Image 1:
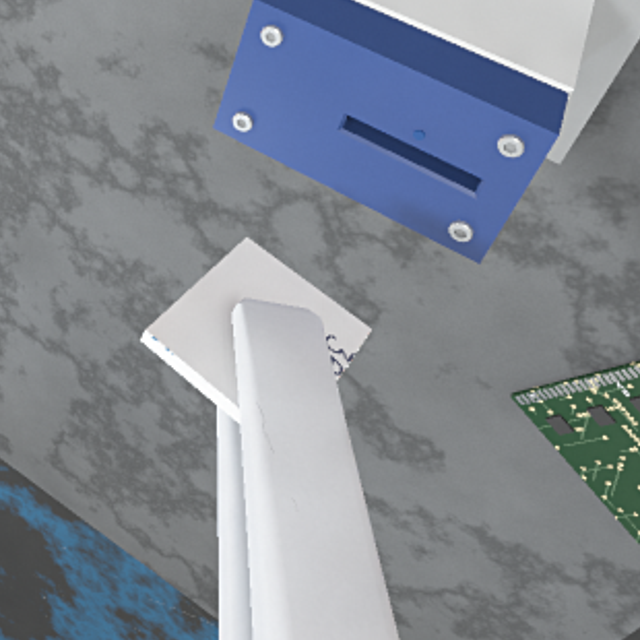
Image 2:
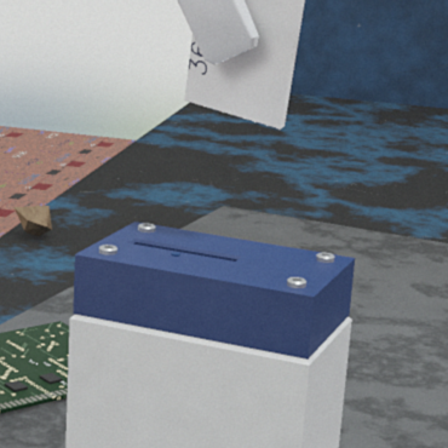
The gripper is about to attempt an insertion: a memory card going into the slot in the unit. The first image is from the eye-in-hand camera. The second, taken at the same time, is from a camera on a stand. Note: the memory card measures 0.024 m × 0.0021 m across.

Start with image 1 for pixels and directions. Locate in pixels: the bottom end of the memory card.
(305, 285)

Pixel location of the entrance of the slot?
(409, 154)

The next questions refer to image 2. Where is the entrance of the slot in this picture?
(184, 249)

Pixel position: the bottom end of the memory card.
(233, 113)

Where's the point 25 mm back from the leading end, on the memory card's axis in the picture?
(248, 6)

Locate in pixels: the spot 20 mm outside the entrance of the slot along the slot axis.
(189, 163)

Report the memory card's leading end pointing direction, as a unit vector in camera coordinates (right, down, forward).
[-0.11, 0.85, 0.51]

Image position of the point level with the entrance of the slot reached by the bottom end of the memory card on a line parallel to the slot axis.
(224, 242)

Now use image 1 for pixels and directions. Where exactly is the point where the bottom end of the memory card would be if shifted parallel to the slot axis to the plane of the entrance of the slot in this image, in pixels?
(359, 180)

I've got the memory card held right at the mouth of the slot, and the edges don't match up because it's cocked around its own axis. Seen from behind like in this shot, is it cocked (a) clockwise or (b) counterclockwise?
a

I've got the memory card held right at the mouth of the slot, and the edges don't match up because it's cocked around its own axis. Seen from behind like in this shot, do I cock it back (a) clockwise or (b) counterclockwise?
b

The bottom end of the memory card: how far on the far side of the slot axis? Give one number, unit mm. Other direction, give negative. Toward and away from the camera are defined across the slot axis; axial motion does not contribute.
10.5

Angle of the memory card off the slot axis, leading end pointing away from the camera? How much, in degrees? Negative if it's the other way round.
10.4

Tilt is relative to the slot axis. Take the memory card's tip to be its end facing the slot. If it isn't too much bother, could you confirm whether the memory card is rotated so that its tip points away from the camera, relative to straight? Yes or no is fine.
Yes

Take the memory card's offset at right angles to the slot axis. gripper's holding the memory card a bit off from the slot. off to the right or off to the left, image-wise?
to the left

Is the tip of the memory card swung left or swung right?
It's swung right.

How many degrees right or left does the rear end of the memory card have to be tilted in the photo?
7.7° right.

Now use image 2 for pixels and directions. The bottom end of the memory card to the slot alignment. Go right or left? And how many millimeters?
Left, 9.2 mm

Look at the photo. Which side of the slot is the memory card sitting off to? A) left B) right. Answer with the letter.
B

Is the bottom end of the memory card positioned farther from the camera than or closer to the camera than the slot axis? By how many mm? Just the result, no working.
Farther, 7.8 mm

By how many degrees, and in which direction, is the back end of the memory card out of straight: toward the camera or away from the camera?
12.5°, toward the camera

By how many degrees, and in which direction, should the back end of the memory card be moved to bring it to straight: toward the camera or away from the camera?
12.5°, away from the camera
